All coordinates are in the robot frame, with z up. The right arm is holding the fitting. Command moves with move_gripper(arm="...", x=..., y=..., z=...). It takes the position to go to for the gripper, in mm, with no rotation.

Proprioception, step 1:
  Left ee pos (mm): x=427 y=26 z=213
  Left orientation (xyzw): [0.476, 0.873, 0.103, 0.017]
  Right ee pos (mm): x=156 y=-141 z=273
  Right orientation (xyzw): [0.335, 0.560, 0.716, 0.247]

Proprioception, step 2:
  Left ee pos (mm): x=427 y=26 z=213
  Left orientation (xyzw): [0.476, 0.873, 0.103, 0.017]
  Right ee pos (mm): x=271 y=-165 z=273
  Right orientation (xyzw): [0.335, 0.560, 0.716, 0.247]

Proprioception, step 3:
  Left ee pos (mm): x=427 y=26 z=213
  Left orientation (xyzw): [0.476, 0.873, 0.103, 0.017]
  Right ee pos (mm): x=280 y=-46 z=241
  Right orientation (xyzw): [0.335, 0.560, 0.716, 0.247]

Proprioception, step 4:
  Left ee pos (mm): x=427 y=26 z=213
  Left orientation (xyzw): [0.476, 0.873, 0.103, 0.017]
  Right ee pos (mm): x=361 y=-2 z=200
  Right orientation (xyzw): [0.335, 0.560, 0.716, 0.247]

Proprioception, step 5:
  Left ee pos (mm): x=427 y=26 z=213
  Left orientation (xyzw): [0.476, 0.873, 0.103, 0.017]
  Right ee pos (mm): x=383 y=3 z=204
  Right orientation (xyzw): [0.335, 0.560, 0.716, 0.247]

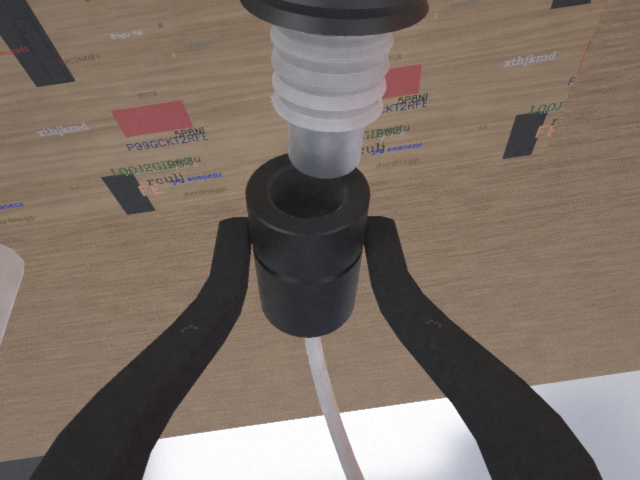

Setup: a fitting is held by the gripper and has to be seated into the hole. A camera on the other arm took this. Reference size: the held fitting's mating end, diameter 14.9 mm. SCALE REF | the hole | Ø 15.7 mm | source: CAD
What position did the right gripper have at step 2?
x=271 y=-165 z=273
